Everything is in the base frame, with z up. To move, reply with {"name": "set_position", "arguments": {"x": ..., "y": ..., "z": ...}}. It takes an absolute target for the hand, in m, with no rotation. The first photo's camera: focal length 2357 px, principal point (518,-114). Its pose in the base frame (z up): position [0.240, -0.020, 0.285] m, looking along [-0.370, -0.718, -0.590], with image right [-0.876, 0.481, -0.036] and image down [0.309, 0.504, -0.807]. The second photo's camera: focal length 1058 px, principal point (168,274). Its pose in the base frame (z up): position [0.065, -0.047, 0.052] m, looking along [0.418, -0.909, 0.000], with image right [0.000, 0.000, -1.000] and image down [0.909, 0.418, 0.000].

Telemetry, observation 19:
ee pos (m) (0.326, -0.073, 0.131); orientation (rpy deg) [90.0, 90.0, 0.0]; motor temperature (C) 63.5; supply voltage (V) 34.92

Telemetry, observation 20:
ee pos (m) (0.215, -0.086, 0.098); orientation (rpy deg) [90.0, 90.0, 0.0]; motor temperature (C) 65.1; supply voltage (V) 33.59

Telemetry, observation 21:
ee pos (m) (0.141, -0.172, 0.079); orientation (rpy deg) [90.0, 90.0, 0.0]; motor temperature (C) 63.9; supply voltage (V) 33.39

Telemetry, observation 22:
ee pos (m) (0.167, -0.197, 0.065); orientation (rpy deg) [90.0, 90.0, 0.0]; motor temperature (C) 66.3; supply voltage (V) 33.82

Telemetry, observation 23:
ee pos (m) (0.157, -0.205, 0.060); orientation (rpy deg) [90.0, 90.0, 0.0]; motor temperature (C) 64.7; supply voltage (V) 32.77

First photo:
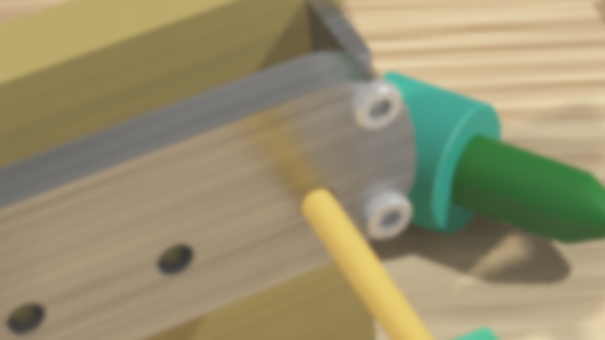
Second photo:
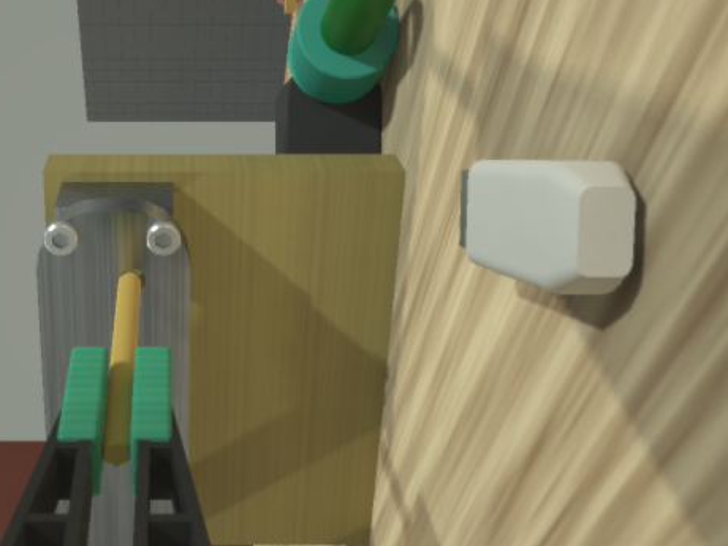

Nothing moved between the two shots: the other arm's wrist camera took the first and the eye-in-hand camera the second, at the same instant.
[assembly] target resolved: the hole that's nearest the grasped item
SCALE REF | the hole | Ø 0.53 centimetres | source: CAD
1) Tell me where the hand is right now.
(0.157, -0.205, 0.060)

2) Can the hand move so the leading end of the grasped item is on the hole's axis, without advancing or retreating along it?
{"name": "set_position", "arguments": {"x": 0.157, "y": -0.205, "z": 0.059}}
